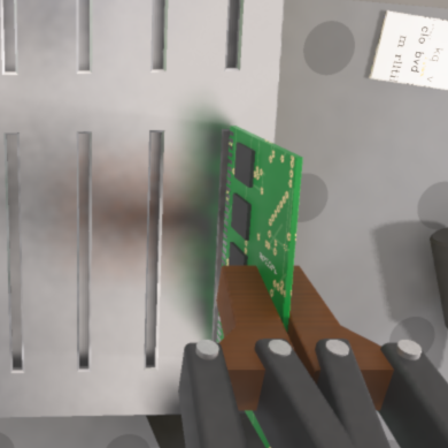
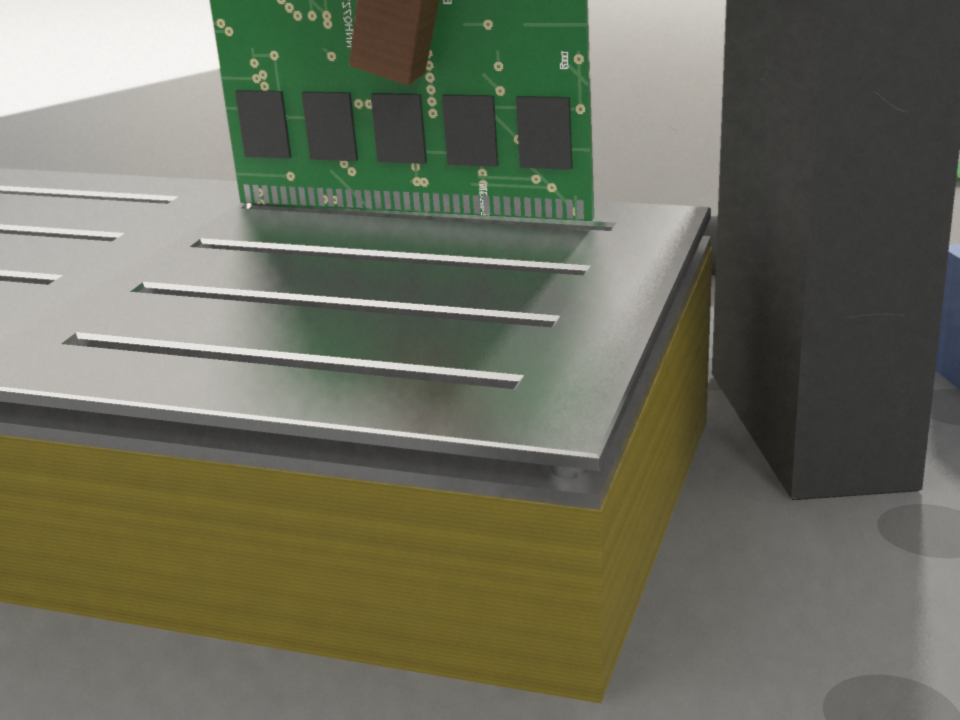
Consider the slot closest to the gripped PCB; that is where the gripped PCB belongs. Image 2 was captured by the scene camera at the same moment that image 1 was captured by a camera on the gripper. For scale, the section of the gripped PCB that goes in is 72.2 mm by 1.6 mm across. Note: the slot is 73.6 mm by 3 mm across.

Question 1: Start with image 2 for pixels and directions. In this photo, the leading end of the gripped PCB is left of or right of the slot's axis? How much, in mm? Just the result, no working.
Left, 2.2 mm

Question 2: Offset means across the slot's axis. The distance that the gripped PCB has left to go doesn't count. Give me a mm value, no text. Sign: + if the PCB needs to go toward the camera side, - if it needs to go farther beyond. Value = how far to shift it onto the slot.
1.1

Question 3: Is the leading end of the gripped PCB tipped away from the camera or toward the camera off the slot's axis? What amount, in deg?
Toward, 1 degree

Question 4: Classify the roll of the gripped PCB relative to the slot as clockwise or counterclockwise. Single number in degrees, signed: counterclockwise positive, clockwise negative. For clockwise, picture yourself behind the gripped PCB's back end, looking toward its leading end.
-1

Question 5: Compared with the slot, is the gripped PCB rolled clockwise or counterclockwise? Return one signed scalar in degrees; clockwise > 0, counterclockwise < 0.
1
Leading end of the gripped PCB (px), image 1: [225, 247]
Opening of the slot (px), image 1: [223, 254]
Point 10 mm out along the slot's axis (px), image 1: [232, 266]
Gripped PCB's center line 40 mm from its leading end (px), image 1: [272, 299]
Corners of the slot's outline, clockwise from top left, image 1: [224, 132], [234, 131], [222, 366], [212, 367]
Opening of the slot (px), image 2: [421, 215]
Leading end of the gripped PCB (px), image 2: [409, 210]
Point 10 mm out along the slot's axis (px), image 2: [417, 164]
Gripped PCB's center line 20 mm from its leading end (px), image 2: [400, 107]
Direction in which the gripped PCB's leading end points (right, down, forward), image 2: [0.06, 0.90, 0.44]
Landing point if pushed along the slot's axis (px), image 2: [410, 214]
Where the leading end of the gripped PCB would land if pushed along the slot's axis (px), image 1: [224, 246]
